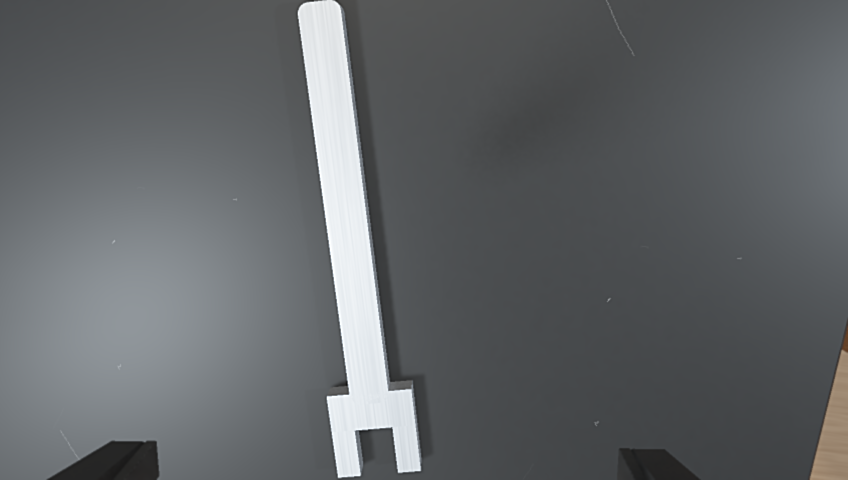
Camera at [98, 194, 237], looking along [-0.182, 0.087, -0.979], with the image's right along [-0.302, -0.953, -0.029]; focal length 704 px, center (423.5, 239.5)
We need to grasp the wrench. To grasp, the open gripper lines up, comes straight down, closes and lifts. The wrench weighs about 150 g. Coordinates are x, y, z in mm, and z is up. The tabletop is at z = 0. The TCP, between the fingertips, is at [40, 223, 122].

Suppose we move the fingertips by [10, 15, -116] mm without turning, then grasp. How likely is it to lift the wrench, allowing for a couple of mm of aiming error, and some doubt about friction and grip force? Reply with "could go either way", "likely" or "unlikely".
could go either way
